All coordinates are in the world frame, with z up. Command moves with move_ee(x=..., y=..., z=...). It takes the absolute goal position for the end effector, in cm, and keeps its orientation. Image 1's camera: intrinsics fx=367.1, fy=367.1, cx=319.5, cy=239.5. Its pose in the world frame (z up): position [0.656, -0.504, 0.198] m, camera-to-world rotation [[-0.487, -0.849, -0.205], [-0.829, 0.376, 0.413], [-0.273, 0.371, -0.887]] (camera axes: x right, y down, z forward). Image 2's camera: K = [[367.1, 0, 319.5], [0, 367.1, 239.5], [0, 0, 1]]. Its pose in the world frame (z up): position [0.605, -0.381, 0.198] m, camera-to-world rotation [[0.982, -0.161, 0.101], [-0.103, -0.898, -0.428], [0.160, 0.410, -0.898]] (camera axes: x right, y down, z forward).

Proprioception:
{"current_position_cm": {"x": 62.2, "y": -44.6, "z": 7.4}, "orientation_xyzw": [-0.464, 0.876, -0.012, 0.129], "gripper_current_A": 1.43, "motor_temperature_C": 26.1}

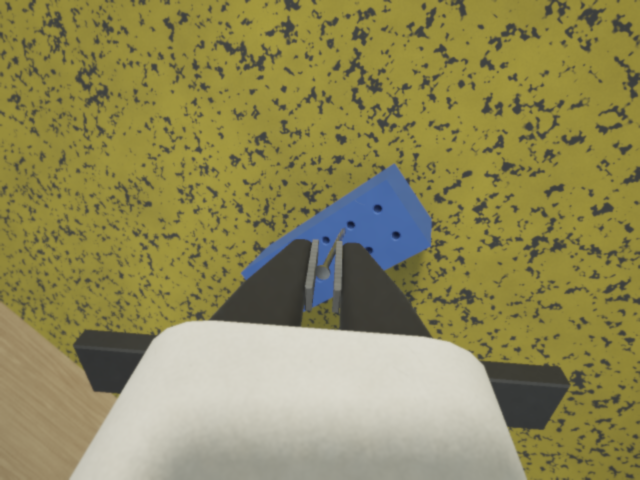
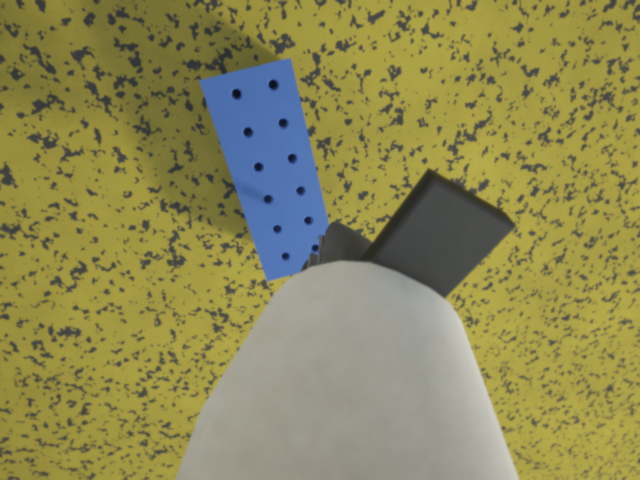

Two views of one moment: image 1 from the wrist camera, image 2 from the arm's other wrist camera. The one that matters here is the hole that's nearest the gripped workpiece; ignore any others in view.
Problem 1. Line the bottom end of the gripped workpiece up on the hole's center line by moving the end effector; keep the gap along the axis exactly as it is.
move_ee(x=61.9, y=-44.4, z=7.4)
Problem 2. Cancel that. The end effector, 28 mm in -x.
move_ee(x=59.4, y=-44.6, z=7.4)
